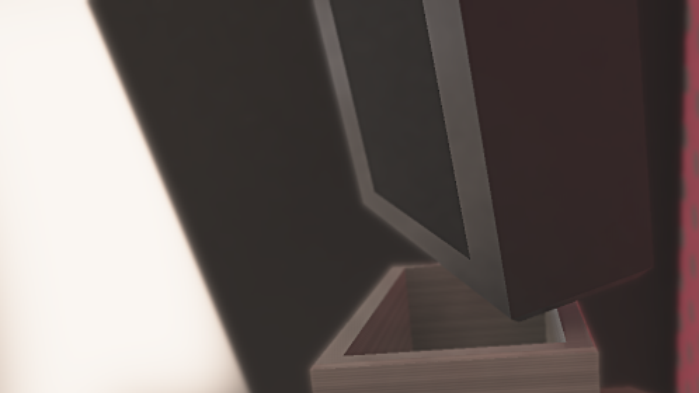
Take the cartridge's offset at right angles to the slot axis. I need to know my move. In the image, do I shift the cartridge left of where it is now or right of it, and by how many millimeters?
Left of it, 2.9 mm
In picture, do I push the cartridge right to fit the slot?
No
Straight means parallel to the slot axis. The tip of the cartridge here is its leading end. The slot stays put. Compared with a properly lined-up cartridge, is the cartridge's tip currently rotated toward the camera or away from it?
The tip is rotated 14° away from the camera.
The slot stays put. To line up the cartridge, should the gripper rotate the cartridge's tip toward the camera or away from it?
Rotate the tip 14° toward the camera.
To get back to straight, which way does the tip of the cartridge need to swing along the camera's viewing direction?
Toward the camera
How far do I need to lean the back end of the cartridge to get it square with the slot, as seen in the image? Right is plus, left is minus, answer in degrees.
6°
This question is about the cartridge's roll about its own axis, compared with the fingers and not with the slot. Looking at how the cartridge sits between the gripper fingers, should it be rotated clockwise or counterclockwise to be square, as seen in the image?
Clockwise
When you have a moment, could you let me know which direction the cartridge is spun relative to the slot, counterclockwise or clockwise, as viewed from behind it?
Counterclockwise
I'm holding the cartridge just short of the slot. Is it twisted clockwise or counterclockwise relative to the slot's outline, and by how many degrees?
Counterclockwise, 25 degrees.
